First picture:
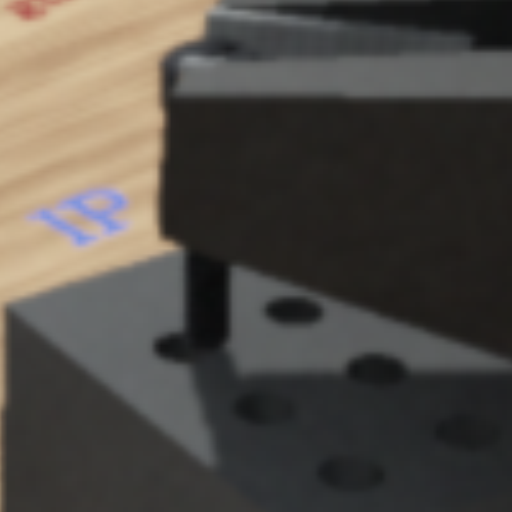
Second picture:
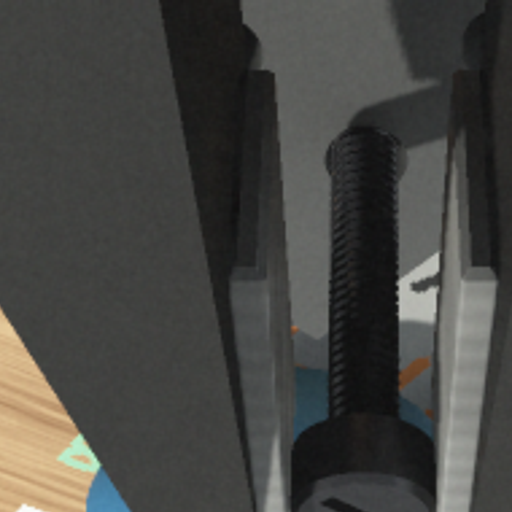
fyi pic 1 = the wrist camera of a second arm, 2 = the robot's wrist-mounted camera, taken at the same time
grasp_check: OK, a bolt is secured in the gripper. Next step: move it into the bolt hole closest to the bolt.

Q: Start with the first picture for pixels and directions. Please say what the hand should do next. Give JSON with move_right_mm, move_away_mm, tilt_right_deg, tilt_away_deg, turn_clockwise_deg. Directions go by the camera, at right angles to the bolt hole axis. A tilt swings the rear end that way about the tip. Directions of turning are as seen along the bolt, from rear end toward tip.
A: {"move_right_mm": -2.4, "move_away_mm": 0.3, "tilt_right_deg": 3, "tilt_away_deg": -1, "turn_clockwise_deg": 0}
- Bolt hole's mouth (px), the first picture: [183, 347]
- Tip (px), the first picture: [206, 339]
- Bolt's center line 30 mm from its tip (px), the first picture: [209, 64]
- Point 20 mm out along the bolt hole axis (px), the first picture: [195, 171]
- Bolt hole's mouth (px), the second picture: [366, 161]
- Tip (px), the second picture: [364, 148]
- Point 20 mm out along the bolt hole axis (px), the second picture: [366, 373]
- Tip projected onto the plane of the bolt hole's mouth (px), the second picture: [364, 136]
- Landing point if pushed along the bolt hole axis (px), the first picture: [205, 349]

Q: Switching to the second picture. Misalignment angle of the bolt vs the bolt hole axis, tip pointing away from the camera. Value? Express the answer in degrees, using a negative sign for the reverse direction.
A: -3

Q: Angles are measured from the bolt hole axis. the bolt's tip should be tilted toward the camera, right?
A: no
